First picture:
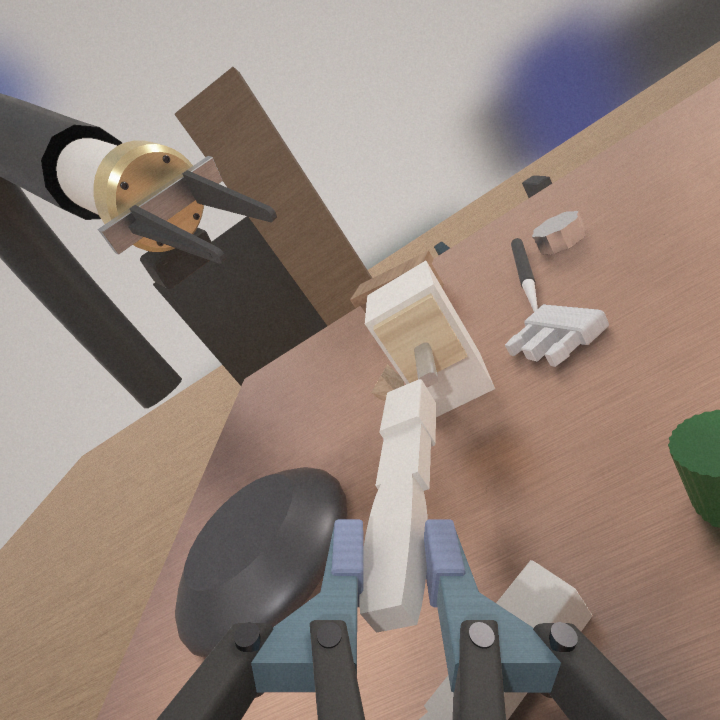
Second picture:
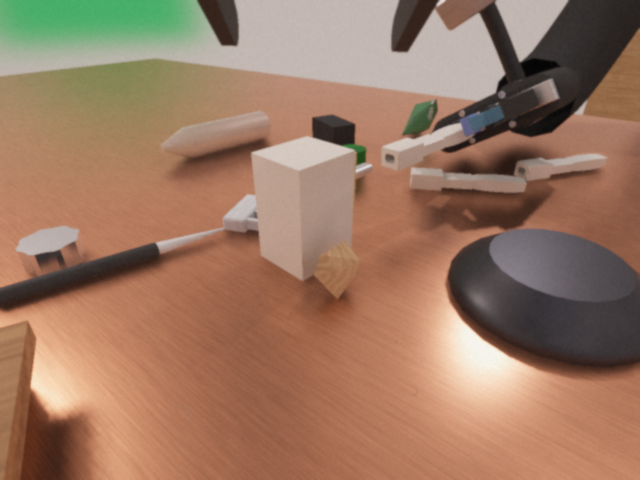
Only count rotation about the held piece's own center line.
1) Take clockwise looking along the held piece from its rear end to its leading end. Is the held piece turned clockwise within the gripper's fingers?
no
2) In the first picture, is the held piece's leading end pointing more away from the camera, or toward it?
away
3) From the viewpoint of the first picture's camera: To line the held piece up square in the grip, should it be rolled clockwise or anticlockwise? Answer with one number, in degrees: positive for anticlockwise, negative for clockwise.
-31
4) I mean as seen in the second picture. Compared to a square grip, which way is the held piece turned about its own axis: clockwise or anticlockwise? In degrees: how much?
31 degrees clockwise
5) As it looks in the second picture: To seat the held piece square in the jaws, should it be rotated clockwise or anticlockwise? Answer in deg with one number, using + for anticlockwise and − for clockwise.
31
